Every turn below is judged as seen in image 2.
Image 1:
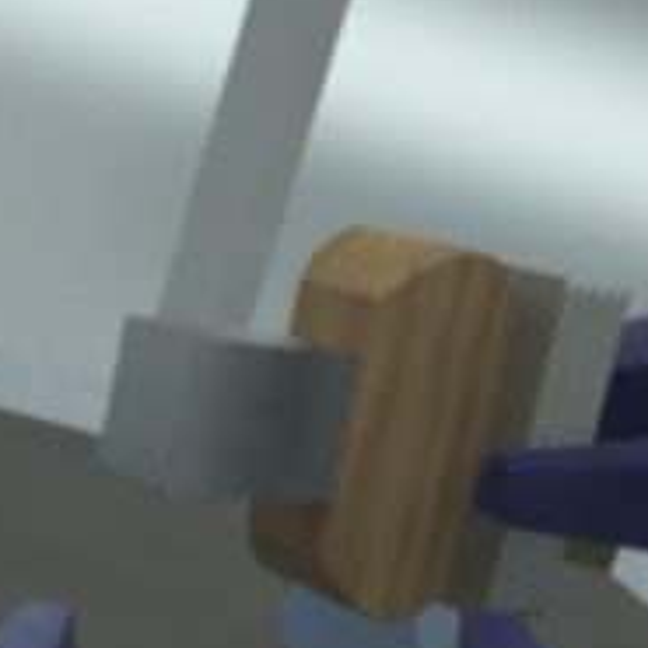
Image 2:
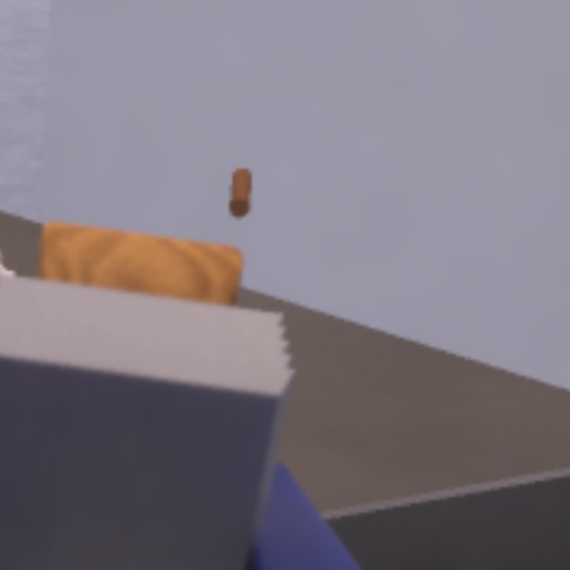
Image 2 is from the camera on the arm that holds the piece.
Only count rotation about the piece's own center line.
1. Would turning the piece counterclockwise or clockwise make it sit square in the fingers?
Counterclockwise
